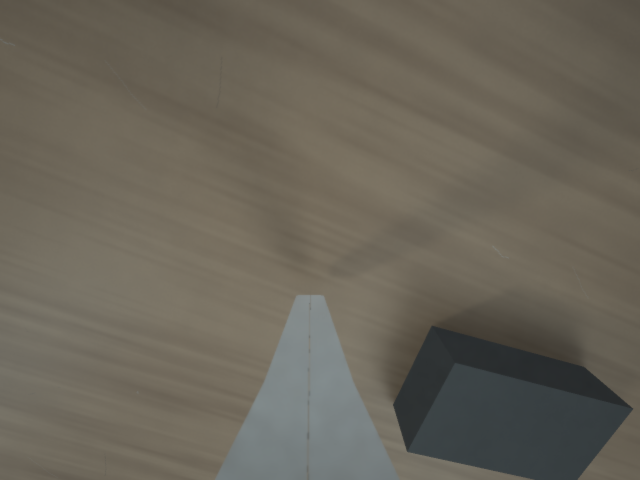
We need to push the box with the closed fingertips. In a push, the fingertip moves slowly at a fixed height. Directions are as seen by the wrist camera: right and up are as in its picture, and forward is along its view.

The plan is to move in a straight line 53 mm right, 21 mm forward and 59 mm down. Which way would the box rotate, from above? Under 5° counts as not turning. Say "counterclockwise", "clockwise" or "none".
counterclockwise

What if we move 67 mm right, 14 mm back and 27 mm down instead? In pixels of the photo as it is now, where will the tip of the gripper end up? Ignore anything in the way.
[517, 393]

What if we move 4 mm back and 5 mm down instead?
[309, 315]
